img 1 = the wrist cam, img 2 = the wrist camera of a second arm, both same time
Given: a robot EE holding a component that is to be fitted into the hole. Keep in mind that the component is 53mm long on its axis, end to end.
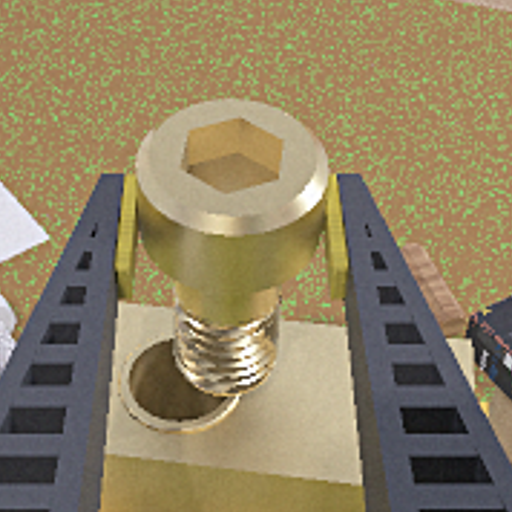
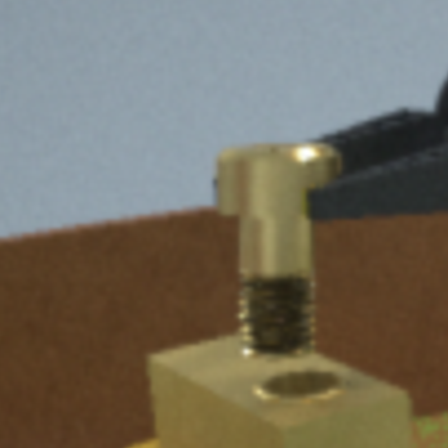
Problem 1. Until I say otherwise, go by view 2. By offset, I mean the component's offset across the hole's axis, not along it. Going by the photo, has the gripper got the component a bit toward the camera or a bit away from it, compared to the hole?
A bit away from the camera, 7.0 mm.

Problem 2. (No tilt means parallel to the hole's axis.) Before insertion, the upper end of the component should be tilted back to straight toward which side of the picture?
Left

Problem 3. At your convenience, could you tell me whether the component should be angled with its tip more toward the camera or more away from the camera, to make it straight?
Away

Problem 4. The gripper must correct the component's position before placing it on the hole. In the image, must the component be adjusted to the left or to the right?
To the right

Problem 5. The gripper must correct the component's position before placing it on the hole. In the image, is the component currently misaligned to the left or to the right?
To the left

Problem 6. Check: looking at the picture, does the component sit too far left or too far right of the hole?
Too far left
